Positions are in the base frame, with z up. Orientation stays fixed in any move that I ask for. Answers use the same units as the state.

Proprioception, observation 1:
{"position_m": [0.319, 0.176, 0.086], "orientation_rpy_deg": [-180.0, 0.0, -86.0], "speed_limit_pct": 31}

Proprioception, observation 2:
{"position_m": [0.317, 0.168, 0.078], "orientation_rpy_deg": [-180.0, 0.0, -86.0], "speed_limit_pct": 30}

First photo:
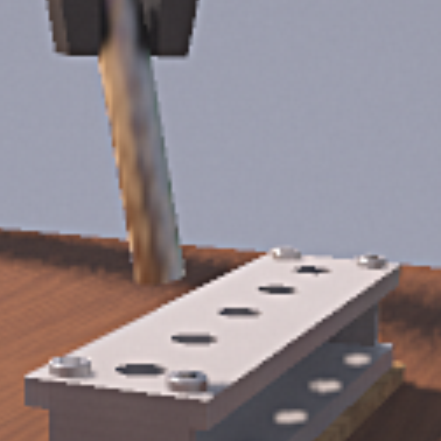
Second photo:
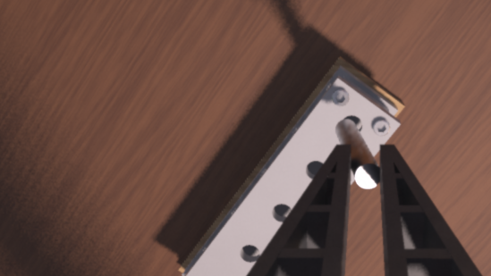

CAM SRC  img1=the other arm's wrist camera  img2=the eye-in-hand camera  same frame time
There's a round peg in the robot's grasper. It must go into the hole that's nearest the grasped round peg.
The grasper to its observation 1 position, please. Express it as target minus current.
[0.002, 0.008, 0.008]
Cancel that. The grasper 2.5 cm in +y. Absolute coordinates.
[0.317, 0.193, 0.078]
